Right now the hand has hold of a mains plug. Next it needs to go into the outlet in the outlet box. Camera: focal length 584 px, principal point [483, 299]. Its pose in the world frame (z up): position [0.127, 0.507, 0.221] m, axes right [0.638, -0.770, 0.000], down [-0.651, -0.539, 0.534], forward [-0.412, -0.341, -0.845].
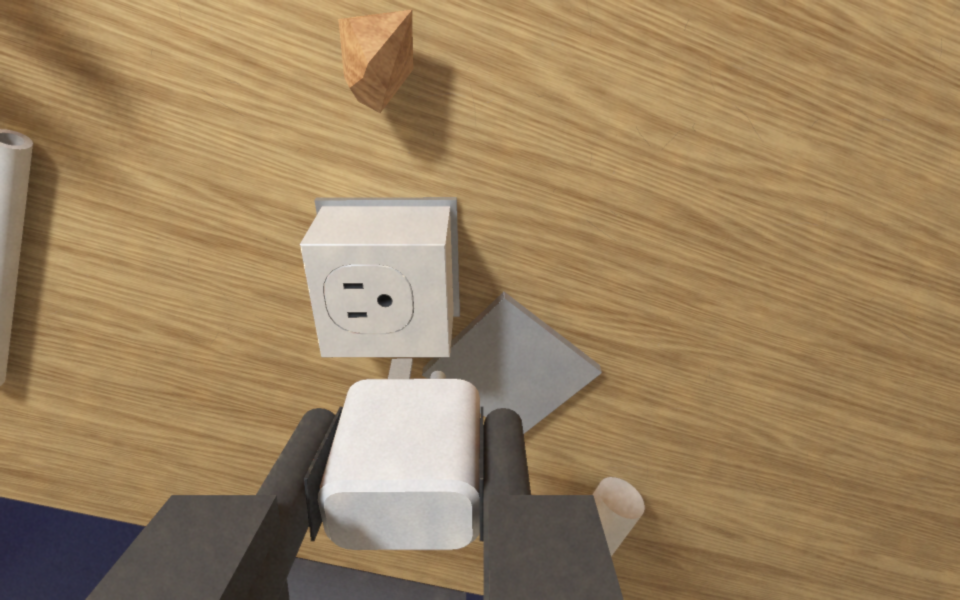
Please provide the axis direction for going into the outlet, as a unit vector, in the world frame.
[0.00, 0.00, -1.00]

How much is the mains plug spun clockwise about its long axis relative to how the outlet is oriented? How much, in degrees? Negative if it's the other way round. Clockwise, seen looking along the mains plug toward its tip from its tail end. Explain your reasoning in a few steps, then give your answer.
Across its tip, its midline runs from [394, 375] to [445, 375]
Matched to the outlet, that would run from [394, 375] to [445, 375]
So it's rolled about 0°
So: 0

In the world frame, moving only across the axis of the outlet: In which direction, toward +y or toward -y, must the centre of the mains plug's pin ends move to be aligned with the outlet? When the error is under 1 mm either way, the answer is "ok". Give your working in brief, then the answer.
Move to the right ≈ -22.6 mm, along [0.42, -0.91, 0.00]
Move further from the camera ≈ 2.1 mm, along [-0.91, -0.42, 0.00]
y: -22.6 × -0.91 + 2.1 × -0.42 = 19.7 mm
So: +y

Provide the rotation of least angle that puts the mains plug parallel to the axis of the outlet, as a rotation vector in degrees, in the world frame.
[0, -1, 0]

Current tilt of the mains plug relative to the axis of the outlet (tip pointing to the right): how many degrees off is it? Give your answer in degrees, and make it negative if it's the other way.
0

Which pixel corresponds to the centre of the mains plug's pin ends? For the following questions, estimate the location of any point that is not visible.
[419, 375]

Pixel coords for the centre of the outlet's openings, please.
[369, 300]

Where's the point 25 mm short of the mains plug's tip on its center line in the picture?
[412, 431]

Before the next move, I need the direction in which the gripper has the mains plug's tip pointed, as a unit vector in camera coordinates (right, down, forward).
[-0.01, -0.52, 0.85]

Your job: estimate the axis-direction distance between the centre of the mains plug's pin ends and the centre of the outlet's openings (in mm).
38.9 mm

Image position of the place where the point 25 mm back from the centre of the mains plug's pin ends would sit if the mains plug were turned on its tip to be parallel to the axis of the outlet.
[411, 432]

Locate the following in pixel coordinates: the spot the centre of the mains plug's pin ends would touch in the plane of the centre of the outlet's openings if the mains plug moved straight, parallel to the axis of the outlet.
[429, 309]

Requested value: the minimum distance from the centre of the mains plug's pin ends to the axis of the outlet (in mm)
22.7 mm
